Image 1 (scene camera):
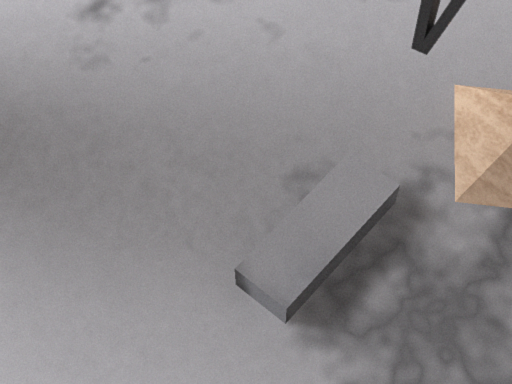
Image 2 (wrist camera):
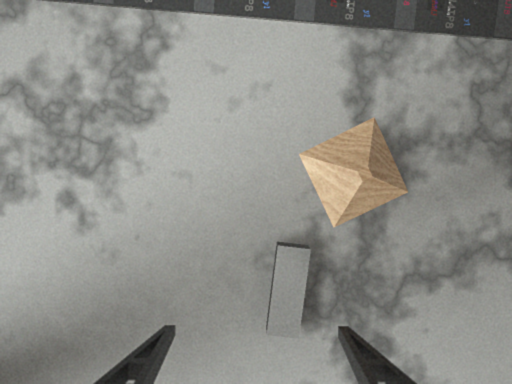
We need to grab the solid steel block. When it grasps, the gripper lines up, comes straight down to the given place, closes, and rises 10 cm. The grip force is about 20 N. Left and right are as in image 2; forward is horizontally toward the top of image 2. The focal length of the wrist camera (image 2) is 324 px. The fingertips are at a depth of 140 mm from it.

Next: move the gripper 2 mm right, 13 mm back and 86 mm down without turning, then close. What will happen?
It's held firmly, and lifts cleanly.

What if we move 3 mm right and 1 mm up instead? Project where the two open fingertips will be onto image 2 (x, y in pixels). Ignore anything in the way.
[182, 331] and [345, 332]

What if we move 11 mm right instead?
[201, 330] and [364, 331]

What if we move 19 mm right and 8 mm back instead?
[219, 348] and [381, 349]
